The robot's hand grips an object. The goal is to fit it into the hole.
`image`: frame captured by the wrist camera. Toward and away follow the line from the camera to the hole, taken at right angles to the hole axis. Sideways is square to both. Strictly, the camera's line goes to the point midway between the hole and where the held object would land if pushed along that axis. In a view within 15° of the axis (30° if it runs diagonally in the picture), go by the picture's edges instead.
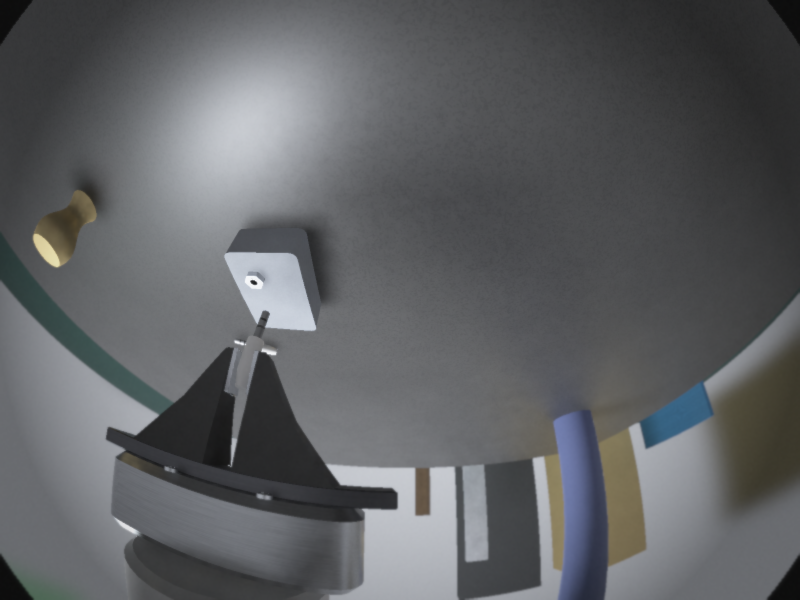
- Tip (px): [266, 311]
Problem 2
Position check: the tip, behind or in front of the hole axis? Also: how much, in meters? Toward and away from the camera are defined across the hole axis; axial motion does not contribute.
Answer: In front, 0.0072 m
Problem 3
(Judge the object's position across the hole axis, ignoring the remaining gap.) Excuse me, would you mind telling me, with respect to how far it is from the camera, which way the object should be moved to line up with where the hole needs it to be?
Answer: Farther from the camera
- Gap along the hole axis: 0.0168 m
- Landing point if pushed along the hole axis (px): [277, 281]
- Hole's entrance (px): [253, 282]
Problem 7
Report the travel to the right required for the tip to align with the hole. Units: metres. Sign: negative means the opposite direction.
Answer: -0.0100
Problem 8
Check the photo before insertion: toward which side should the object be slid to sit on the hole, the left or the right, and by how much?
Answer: The left, 10.0 mm
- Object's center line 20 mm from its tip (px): [251, 353]
